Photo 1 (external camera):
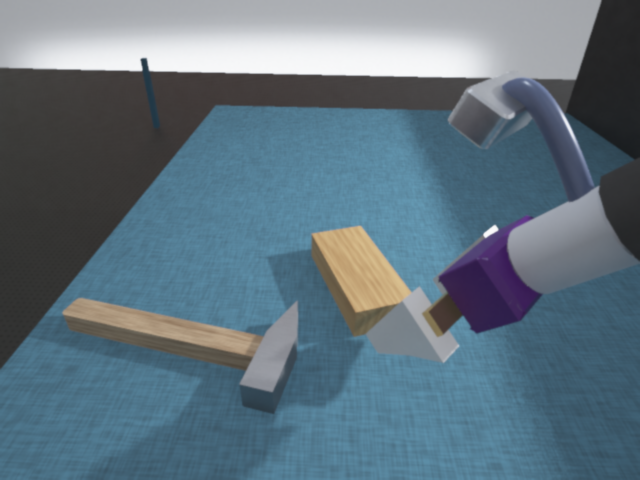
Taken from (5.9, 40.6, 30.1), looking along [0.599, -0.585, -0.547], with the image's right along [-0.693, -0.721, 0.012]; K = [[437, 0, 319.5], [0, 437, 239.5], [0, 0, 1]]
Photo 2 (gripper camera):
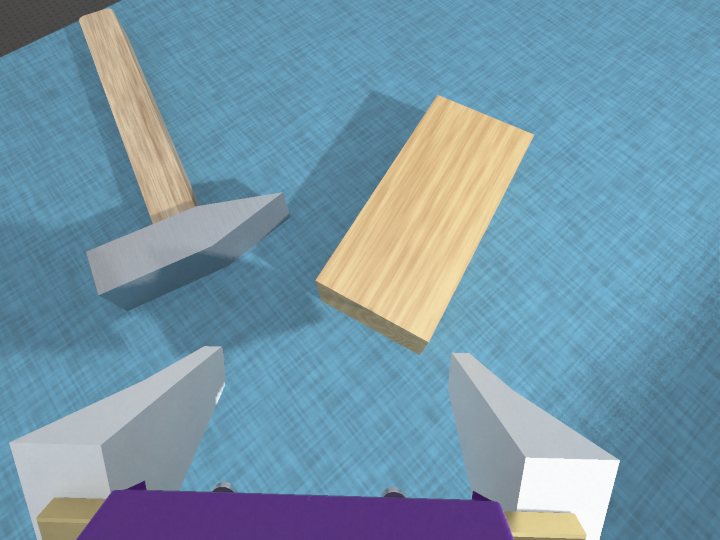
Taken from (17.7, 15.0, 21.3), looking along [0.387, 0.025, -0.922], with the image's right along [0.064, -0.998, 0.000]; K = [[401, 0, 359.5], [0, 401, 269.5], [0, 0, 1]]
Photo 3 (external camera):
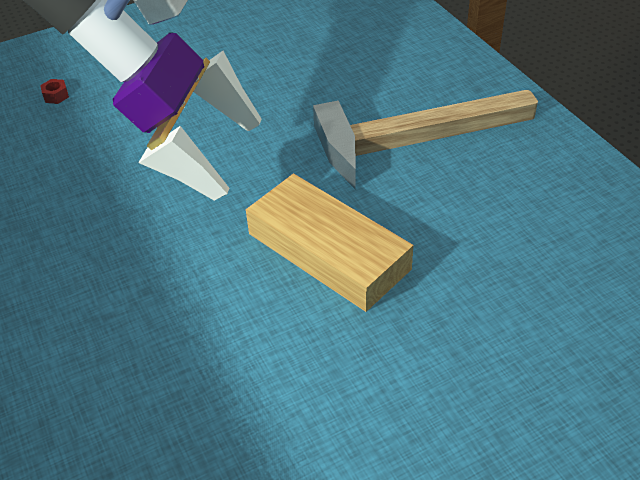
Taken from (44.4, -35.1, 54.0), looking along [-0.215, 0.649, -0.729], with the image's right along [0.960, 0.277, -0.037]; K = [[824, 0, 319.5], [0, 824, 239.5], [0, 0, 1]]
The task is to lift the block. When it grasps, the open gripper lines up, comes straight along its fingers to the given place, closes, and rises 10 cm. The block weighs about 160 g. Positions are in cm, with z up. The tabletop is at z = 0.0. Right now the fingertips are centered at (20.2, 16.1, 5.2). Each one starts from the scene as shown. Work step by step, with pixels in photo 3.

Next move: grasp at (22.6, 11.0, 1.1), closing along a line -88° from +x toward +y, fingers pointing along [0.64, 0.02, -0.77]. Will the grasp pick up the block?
Open fingertips: (234, 271) and (264, 200)
Their height above the table: 1.1 cm
Way in: clear.
The fingers overlap it by 1.8 cm from their tips.
They meet a corner or a slope.
That's too steep for friction to hold.
Answer: No.

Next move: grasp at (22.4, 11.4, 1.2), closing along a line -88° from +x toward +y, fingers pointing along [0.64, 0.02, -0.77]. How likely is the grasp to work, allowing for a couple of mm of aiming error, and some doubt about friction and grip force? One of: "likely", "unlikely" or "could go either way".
Open fingertips: (234, 267) and (263, 196)
Their height above the table: 1.2 cm
Way in: clear.
The fingers overlap it by 1.4 cm from their tips.
They meet a corner or a slope.
That's too steep for friction to hold.
Answer: unlikely

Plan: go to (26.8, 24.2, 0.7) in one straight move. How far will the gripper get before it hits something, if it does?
Path of the gripper's tip: (239, 159) to (335, 151)
Height above the table: 5.2 cm to 0.7 cm
After 5.2 cm, a finger hits the block at (269, 191).
Answer: About 5.2 cm

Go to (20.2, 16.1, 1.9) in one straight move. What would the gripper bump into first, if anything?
Path of the gripper's tip: (239, 159) to (243, 186)
Height above the table: 5.2 cm to 1.9 cm
Nothing is in the way.
Answer: Nothing

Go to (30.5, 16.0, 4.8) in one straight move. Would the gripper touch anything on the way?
Path of the gripper's tip: (239, 159) to (350, 181)
Height above the table: 5.2 cm to 4.8 cm
Nothing is in the way.
Answer: No

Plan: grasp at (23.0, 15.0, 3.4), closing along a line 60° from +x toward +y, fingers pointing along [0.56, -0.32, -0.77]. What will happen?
Open fingertips: (228, 212) and (303, 163)
Their height above the table: 3.4 cm
Way in: clear.
Between the pads: nothing. They close 0.3 cm short of it.
Answer: The fingers miss it, and close on air.
